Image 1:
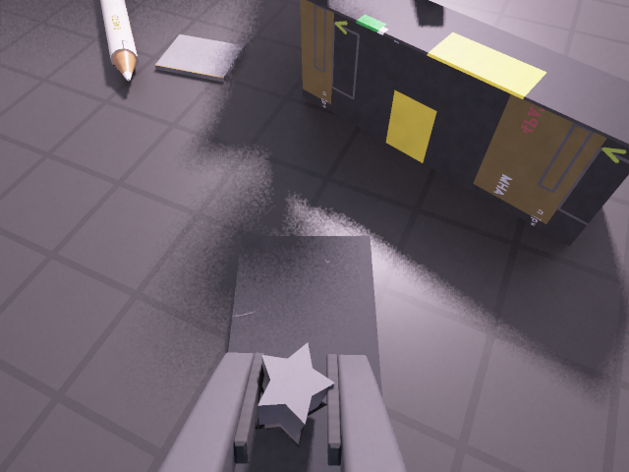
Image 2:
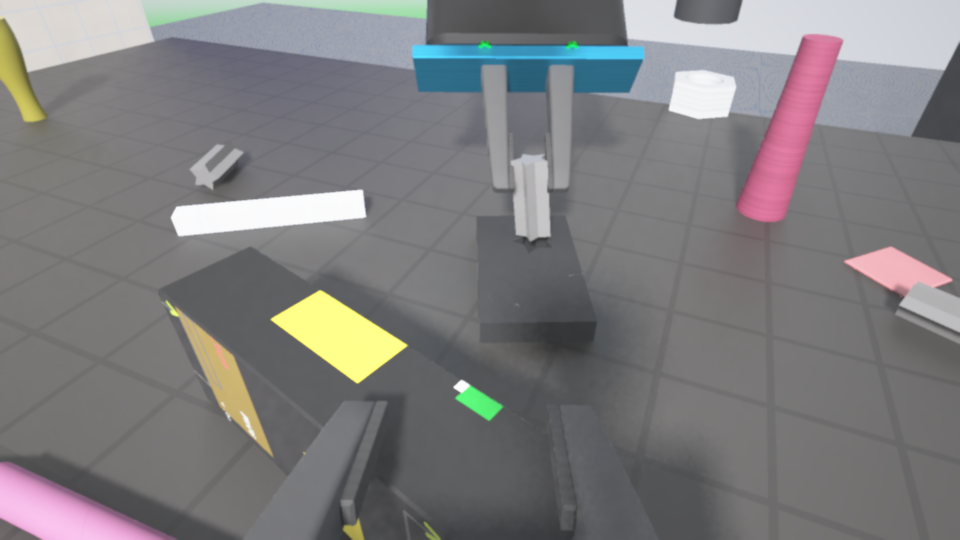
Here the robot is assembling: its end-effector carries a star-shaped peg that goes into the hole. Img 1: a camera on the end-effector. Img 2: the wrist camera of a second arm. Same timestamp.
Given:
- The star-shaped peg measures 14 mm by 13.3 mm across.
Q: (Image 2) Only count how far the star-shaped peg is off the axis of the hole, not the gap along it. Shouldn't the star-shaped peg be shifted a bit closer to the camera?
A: Yes
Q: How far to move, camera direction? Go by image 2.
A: 0.9 mm toward the camera.
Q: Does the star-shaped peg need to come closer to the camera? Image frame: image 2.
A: Yes.
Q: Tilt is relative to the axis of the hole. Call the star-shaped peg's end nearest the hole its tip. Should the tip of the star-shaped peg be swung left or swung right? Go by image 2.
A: It should be swung left.
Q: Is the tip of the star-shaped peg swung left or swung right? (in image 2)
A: It's swung right.
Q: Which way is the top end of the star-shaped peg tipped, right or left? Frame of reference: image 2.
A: It's tipped left.
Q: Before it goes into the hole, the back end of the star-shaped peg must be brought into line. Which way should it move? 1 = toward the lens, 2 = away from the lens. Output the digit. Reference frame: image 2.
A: 1
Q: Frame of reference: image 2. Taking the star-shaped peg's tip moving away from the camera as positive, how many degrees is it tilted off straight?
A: -6°
